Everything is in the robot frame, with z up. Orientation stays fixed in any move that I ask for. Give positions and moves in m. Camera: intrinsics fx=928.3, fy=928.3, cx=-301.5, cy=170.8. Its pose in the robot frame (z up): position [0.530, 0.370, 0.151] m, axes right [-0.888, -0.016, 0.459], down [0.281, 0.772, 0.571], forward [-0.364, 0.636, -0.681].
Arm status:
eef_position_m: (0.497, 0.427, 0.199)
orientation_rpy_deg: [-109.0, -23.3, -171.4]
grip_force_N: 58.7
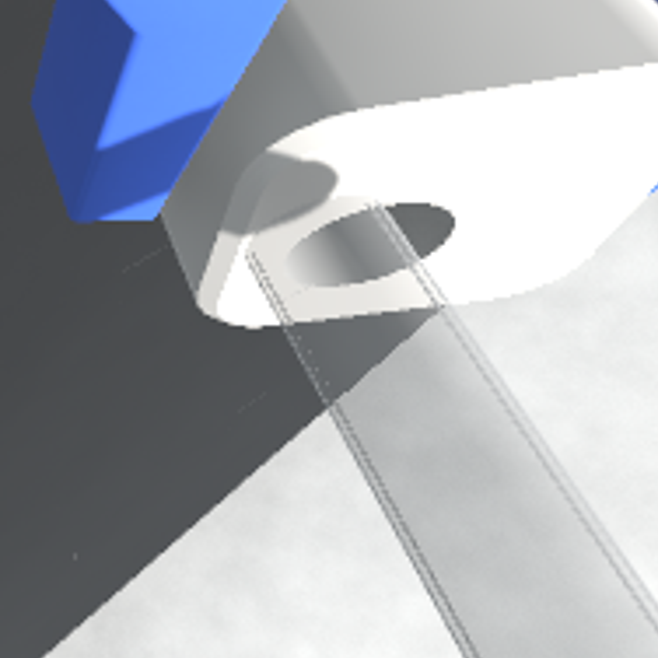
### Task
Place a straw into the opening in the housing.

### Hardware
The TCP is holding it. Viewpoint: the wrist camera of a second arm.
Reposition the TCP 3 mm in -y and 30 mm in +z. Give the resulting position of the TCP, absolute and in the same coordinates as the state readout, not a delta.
(0.497, 0.424, 0.229)

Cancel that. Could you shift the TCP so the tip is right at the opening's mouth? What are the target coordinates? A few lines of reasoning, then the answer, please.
Now at (0.497, 0.427, 0.199)
Move by (-0.012, 0.007, 0.000)
x: 0.497 - 0.012 = 0.485
y: 0.427 + 0.007 = 0.434
z: 0.199 + 0.000 = 0.199
Final answer: (0.485, 0.434, 0.199)
